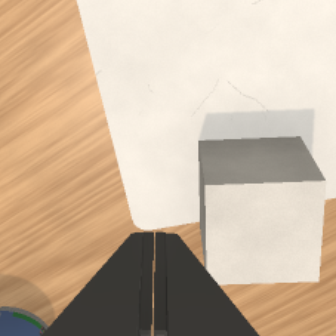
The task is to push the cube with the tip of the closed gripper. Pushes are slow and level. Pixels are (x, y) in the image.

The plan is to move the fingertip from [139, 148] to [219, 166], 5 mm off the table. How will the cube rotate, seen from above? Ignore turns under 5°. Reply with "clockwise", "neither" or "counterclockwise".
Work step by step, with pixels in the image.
In the image, it goes mostly right.
The center of mass is at [255, 207]. Projected to the push's height, it's at [249, 187].
The push's line passes above the center of mass.
Pushing right, above the center of mass, turns it clockwise.
Answer: clockwise
